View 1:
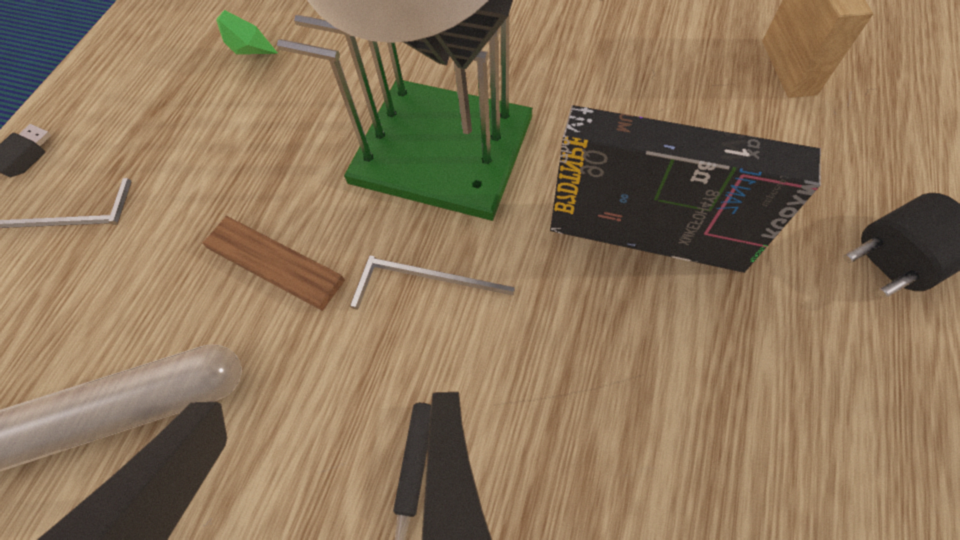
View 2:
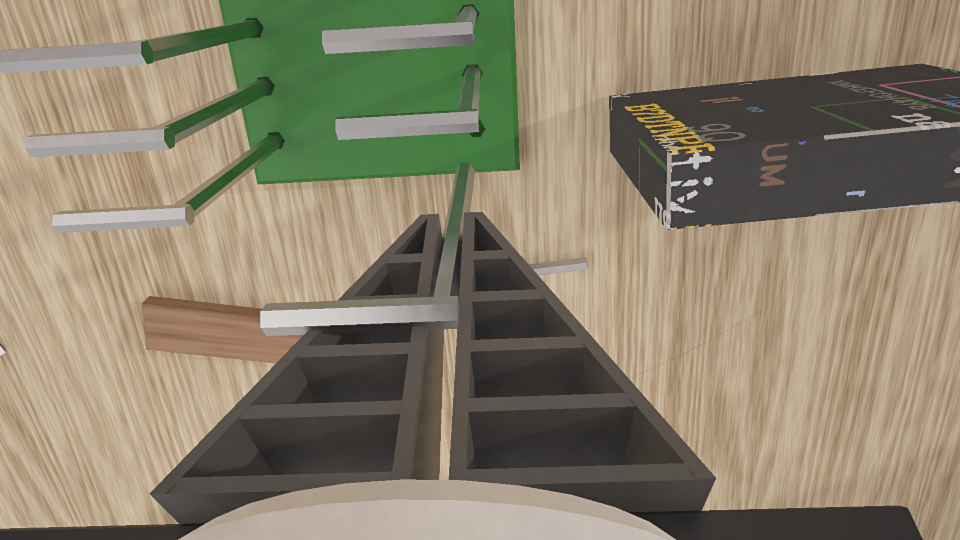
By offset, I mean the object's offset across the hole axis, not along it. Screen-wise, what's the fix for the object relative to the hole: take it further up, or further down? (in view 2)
Take it further up on the screen.

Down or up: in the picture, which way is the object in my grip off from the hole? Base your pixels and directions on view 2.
down

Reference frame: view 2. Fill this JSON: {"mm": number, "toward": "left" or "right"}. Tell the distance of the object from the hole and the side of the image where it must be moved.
{"mm": 1.9, "toward": "right"}

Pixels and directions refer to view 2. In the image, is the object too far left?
Yes

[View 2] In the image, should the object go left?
No
